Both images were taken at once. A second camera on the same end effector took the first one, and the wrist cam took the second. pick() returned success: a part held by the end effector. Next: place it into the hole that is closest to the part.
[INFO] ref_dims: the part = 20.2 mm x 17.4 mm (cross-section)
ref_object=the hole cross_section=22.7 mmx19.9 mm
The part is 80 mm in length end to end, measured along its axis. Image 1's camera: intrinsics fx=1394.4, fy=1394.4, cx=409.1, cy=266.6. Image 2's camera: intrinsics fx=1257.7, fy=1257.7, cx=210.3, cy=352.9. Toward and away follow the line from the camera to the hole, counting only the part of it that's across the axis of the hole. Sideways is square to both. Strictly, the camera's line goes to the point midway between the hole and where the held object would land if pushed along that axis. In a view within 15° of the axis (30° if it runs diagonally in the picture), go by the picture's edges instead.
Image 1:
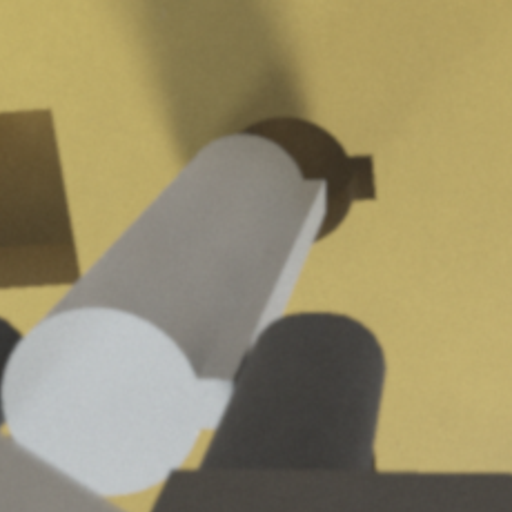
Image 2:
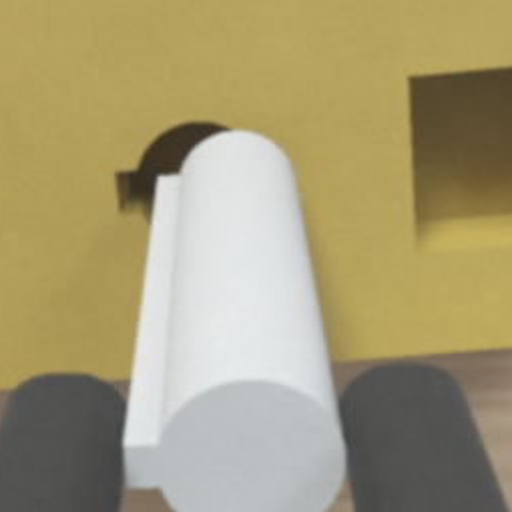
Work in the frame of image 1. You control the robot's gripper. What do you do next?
Tilt the part's rear end 3° to the right and 5° away from the viewer, pivoting on its tip. Roll it 4° anticlockwise, as seen from its rear end. Shift the part 5.2 mm to the right and 2.4 mm toward the viewer. Then guide it straight in.
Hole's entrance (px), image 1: (287, 183)
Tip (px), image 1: (244, 195)
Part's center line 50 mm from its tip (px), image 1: (171, 301)
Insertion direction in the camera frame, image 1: [0.02, -0.37, 0.93]
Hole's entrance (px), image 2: (199, 186)
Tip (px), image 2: (236, 188)
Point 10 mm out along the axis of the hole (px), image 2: (197, 201)
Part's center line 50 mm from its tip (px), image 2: (243, 329)
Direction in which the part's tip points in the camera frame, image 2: [0.00, -0.43, 0.90]
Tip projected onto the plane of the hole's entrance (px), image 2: (237, 182)
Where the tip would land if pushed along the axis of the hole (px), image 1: (247, 186)
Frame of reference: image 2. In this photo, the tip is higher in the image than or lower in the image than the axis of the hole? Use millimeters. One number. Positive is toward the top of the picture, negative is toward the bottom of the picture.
0.6
